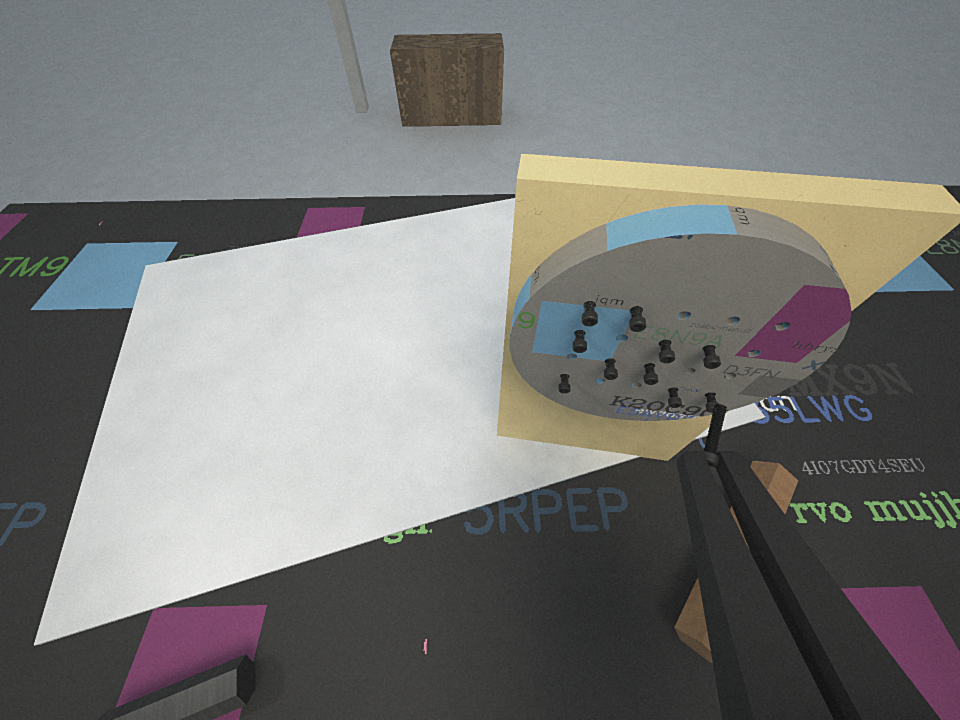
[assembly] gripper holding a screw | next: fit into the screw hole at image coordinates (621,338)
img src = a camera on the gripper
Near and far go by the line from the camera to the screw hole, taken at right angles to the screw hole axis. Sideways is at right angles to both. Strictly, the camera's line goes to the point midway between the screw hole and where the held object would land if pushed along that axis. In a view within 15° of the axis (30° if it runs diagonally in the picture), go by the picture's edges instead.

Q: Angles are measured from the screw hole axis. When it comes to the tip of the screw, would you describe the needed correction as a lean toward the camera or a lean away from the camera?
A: Away

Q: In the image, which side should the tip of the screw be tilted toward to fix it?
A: Left

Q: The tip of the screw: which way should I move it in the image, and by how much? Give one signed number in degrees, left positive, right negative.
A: 19.8°

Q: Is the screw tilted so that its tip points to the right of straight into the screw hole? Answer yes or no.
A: yes

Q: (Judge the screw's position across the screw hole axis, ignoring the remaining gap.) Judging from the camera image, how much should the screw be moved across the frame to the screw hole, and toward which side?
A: 23.6 mm toward the left

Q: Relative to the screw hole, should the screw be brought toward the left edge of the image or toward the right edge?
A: It should be brought toward the left edge.

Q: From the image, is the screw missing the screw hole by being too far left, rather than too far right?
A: No
